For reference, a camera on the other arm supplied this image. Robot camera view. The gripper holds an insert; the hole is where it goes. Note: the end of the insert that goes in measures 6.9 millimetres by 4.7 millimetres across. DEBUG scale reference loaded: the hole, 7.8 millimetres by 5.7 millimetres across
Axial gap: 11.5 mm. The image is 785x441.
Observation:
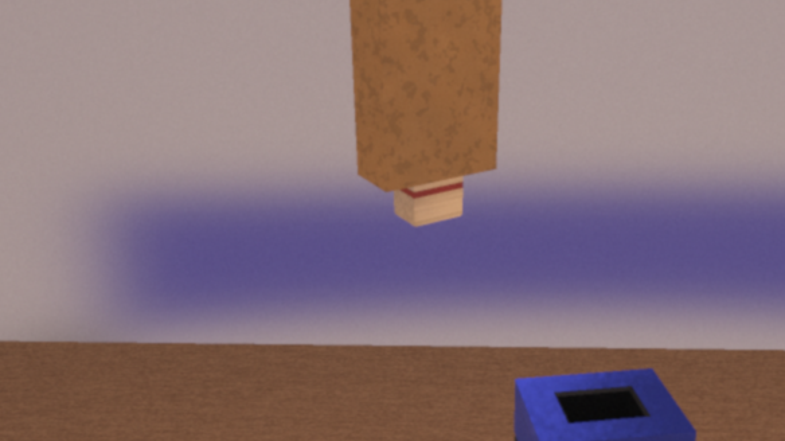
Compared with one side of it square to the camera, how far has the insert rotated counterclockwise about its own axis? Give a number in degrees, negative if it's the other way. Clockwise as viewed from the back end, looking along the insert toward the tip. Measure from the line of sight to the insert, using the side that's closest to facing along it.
32
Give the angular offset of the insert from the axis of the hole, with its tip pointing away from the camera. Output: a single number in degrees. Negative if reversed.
5
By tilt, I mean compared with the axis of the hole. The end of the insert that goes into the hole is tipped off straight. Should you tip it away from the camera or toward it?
toward
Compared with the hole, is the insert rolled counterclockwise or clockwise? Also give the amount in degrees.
26° counterclockwise
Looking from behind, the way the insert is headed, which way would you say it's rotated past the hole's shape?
Counterclockwise.
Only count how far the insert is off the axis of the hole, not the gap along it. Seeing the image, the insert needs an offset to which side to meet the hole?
The right
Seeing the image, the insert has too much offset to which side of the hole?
The left
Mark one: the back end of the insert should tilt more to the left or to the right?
left
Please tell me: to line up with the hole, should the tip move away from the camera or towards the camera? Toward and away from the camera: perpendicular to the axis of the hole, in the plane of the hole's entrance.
Towards
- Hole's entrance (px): (601, 404)
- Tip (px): (428, 215)
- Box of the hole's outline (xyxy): [557, 387, 646, 421]
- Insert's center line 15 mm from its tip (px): (427, 93)
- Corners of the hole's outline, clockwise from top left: (557, 393), (629, 387), (646, 414), (570, 421)
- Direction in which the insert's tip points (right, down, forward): [-0.05, 0.87, 0.49]
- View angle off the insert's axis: 67°
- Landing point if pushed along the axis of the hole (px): (430, 300)
